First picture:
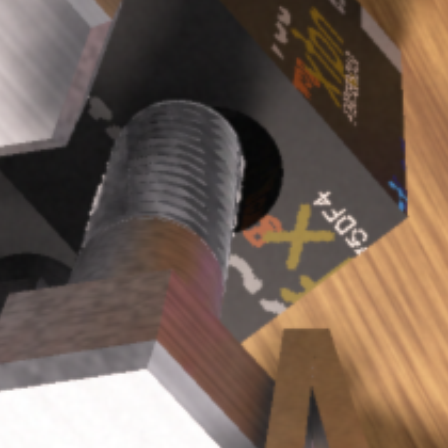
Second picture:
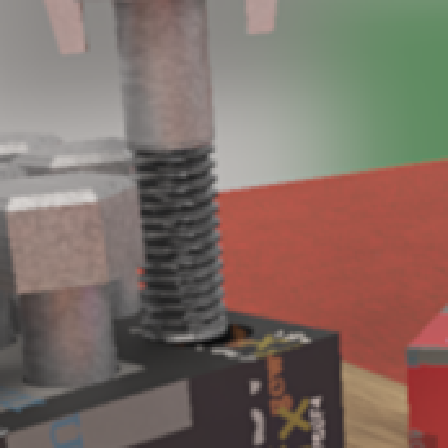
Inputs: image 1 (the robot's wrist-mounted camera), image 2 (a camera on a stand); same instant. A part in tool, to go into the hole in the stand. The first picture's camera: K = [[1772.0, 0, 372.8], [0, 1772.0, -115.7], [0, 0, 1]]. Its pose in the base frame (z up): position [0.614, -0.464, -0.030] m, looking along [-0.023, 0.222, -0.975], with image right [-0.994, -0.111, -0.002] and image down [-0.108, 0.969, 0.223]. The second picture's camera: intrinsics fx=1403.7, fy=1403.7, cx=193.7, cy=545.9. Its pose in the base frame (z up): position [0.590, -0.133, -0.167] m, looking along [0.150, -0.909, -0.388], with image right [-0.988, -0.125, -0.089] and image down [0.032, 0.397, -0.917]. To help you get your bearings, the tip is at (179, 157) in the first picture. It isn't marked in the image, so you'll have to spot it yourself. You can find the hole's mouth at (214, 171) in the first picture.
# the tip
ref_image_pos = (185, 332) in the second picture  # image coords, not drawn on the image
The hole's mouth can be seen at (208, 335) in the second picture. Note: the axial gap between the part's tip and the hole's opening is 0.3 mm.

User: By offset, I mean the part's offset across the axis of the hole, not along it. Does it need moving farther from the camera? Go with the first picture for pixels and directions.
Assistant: Yes.
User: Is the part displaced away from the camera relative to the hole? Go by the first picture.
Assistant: No
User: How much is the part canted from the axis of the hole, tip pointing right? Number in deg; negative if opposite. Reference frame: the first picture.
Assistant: -1
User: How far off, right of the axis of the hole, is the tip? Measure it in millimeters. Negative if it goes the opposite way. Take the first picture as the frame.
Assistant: -4.6
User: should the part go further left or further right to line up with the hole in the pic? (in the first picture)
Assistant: further right
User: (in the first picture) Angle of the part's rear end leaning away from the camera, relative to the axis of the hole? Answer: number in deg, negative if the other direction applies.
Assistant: 0
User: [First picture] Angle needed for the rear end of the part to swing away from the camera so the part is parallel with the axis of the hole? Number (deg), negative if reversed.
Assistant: 0
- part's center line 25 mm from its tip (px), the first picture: (157, 247)
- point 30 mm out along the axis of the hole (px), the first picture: (189, 281)
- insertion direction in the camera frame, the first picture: [0.00, -0.22, 0.97]
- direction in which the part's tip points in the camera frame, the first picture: [-0.01, -0.24, 0.97]
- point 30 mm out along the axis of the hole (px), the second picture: (193, 166)
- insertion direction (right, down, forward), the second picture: [0.09, 0.92, 0.39]
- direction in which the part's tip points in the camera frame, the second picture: [0.07, 0.91, 0.40]
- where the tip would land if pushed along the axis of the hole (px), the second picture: (185, 334)
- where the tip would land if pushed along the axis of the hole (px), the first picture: (179, 156)
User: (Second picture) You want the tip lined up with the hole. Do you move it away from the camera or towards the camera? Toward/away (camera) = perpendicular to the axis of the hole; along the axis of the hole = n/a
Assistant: towards
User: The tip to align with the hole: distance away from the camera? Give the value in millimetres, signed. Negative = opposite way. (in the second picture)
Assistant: -2.1
